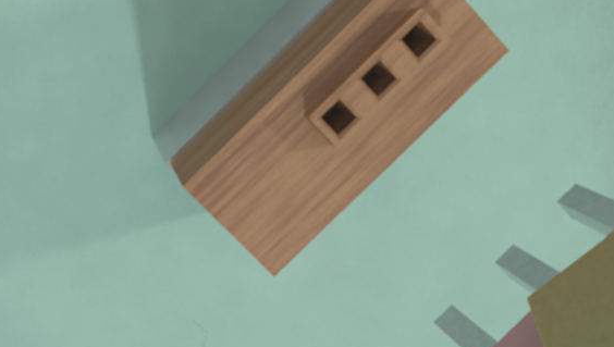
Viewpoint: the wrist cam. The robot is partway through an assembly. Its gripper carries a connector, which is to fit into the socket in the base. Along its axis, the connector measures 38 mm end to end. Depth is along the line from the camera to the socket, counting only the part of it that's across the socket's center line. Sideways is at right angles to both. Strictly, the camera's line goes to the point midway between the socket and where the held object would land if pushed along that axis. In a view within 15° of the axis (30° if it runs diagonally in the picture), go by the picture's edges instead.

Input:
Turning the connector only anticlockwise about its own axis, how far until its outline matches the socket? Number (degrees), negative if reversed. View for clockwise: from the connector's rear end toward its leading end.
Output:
0
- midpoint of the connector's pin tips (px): (511,261)

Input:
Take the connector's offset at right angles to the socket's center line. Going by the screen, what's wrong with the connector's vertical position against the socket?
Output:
It's low
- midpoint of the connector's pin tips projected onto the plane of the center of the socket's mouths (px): (356,164)

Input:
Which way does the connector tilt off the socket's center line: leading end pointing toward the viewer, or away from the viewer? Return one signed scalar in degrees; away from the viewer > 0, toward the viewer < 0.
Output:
-6

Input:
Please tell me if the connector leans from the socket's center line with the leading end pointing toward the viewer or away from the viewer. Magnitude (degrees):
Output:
6° toward
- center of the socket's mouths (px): (379,78)
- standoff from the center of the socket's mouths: 80 mm
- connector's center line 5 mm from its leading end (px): (530,273)
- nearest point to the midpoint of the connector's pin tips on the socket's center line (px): (552,127)
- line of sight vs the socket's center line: 18°

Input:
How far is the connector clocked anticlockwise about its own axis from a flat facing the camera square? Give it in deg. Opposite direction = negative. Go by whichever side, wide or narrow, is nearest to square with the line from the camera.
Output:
-13
